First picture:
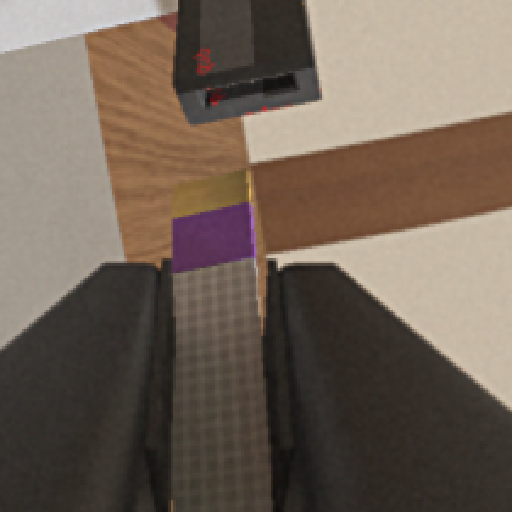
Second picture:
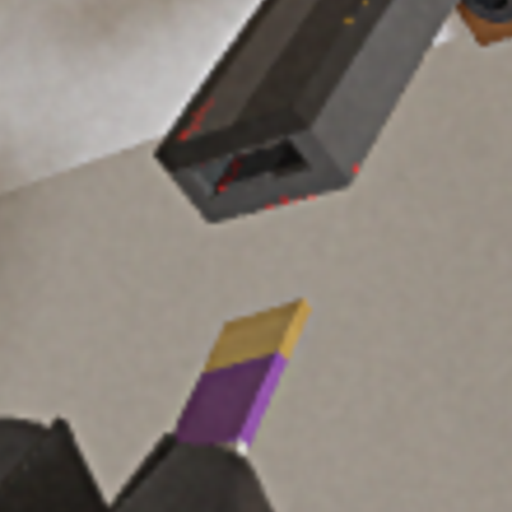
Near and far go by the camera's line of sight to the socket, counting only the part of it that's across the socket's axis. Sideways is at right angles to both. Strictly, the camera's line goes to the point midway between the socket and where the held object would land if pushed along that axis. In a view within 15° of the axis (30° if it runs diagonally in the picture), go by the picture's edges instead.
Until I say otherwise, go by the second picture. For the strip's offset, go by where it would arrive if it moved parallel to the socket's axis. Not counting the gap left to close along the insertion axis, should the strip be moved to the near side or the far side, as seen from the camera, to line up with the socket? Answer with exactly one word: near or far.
near
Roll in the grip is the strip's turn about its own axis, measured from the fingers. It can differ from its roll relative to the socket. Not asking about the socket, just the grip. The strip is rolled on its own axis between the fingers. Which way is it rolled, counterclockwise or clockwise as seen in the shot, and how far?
Counterclockwise, 18°
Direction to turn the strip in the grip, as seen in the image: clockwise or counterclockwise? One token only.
clockwise
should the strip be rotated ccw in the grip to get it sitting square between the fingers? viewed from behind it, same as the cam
no
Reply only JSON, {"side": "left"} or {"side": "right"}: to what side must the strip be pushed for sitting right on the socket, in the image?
{"side": "left"}
